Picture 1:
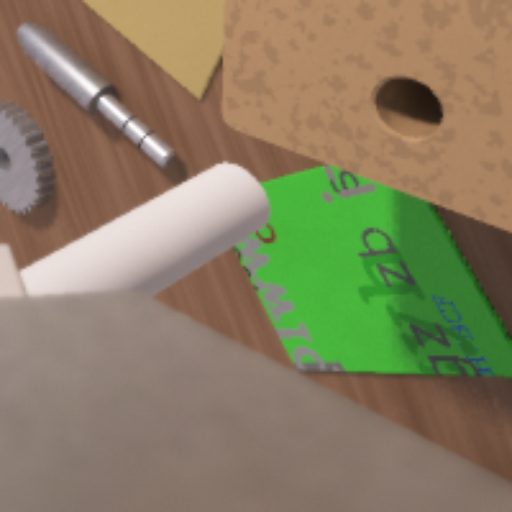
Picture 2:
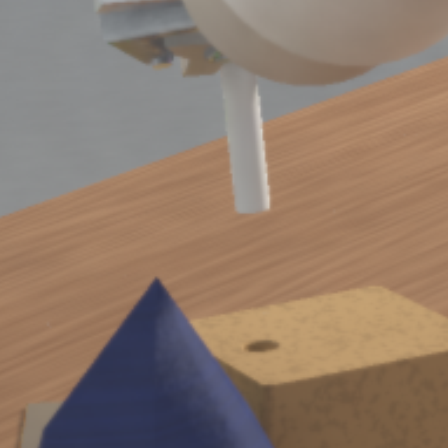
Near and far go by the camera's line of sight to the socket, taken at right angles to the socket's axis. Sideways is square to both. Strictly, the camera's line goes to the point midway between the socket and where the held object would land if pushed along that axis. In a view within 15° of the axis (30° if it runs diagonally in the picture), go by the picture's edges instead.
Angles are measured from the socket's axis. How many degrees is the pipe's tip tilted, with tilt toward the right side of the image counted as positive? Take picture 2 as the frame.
3°

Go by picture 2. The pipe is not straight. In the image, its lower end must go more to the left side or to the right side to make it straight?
left

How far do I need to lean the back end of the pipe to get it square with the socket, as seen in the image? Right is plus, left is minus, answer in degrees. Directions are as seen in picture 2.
3°
